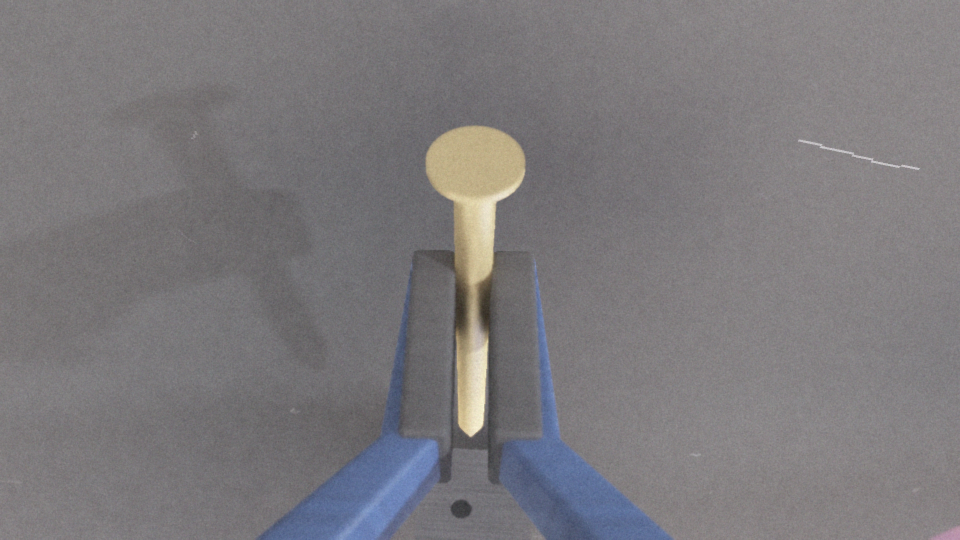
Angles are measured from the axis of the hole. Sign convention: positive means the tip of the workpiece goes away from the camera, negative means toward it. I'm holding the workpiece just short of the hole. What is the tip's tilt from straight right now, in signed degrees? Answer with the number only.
4.9
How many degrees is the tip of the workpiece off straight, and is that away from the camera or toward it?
4.9°, away from the camera
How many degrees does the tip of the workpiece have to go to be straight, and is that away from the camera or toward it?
4.9°, toward the camera
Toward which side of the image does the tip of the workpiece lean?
Right
